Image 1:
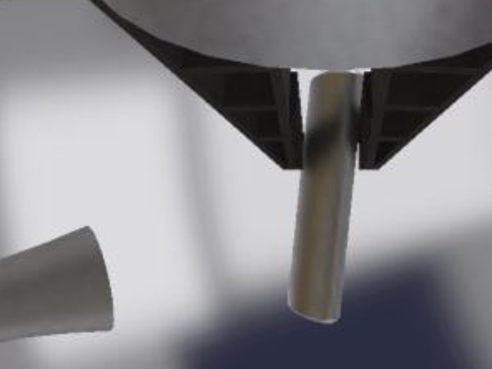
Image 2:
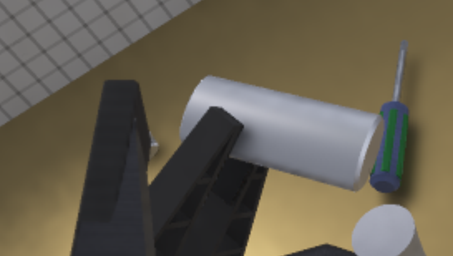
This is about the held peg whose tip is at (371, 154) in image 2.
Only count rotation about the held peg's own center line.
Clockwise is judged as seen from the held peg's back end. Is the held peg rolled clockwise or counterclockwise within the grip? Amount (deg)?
Counterclockwise, 23°
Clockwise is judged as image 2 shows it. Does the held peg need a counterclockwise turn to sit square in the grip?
Yes
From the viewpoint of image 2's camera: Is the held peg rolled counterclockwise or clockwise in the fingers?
Clockwise
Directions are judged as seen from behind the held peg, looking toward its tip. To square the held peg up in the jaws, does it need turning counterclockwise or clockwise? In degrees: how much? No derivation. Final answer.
Clockwise, 23°
